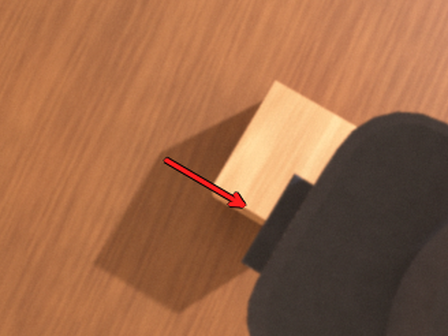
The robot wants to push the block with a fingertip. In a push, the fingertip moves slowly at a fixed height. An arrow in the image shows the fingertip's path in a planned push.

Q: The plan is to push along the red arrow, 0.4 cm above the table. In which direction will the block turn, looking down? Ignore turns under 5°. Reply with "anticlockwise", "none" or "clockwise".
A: anticlockwise
